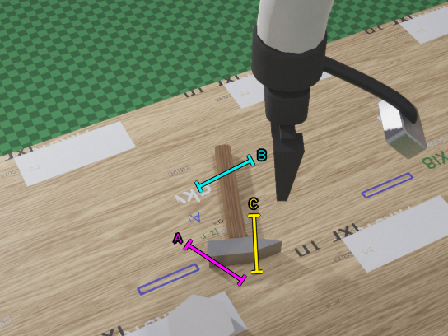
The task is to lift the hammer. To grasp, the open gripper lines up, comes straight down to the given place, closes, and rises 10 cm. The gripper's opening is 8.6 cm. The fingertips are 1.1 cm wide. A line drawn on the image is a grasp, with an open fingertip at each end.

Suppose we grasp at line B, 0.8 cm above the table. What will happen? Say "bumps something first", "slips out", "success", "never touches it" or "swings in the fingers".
swings in the fingers
